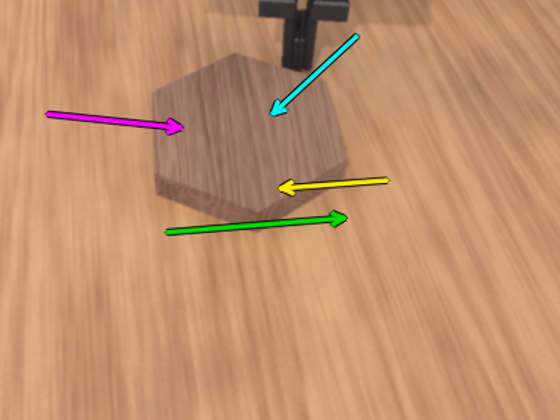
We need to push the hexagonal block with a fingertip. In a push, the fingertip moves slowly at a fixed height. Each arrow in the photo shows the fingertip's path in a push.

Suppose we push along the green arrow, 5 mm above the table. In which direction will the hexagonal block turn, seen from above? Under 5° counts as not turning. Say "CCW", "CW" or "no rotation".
CCW
